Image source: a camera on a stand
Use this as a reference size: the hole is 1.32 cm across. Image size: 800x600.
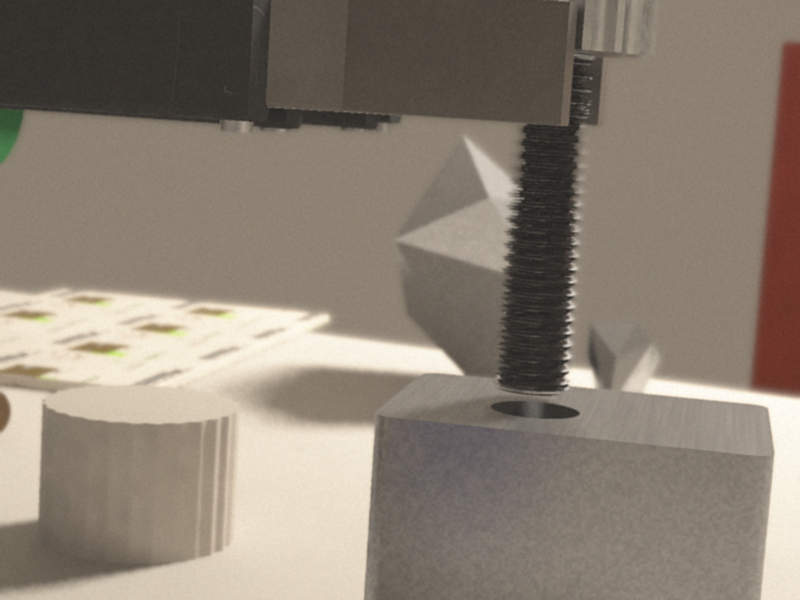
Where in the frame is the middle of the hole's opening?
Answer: (535, 409)
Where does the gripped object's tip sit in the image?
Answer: (531, 388)
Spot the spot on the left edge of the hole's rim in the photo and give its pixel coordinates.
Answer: (490, 406)
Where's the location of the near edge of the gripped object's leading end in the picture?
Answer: (530, 395)
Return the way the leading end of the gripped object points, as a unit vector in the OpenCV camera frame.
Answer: [-0.06, 0.99, 0.13]
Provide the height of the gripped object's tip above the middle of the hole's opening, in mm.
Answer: 1.8
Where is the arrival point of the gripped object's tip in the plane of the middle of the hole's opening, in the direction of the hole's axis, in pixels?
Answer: (530, 400)
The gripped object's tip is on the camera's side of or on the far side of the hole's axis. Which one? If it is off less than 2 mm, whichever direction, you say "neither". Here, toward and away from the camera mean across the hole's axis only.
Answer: Far side
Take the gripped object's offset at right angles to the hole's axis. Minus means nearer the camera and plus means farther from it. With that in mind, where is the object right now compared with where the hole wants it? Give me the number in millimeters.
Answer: +6.9 mm
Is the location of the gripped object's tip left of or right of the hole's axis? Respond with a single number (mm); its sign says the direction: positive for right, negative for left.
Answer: -0.8
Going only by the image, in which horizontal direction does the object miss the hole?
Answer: Leftward
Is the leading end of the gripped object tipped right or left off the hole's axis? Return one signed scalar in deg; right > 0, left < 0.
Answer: 0
